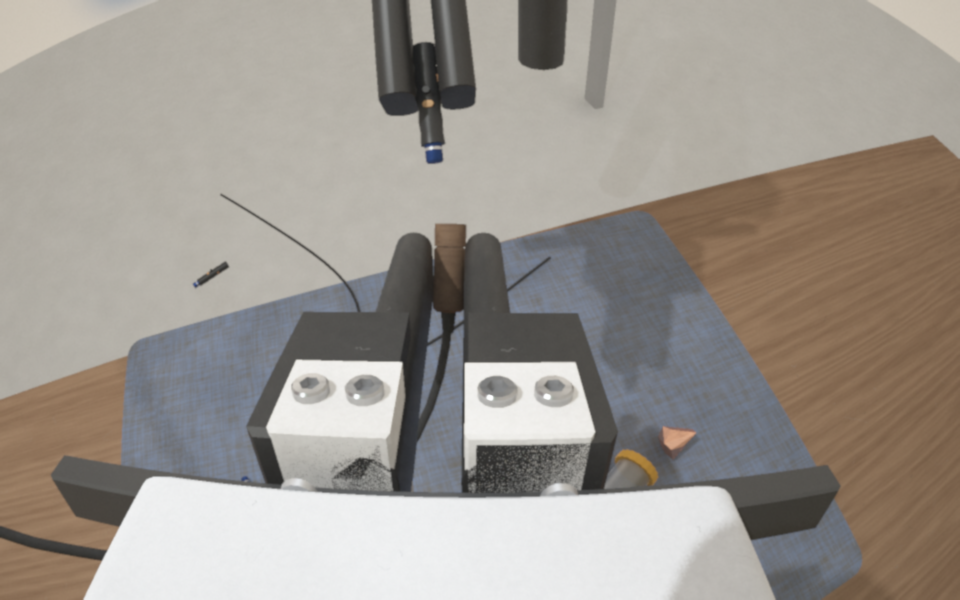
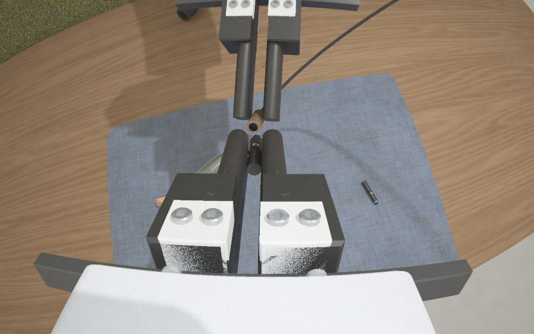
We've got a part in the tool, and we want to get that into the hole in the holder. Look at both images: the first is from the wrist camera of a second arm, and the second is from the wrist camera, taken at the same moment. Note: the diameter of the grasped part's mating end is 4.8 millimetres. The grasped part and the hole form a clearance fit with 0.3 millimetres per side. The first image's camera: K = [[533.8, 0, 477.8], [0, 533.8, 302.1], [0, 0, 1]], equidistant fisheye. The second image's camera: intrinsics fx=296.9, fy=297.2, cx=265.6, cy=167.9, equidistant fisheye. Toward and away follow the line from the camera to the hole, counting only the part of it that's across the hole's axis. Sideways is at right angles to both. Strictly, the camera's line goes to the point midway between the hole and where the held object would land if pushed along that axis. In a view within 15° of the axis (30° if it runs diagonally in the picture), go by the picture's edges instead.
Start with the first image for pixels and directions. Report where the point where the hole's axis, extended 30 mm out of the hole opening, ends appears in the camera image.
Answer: (454, 117)

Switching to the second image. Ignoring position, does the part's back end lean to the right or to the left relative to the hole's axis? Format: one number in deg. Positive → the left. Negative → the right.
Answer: -7

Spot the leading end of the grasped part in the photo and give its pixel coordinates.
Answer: (256, 138)

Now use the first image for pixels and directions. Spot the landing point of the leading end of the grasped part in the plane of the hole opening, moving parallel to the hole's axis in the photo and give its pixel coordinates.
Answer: (432, 223)

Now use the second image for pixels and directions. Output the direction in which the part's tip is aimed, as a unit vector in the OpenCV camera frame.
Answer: [0.00, -0.48, 0.88]

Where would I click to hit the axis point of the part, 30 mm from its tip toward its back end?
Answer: (254, 163)

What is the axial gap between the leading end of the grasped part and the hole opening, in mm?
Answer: 17 mm

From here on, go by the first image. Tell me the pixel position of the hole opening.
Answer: (450, 224)

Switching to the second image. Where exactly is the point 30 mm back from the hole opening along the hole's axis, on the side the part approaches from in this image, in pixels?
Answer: (242, 147)

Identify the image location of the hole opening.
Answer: (253, 127)

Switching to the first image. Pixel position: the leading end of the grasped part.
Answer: (434, 162)

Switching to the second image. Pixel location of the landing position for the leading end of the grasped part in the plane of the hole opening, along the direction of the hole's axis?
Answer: (261, 127)
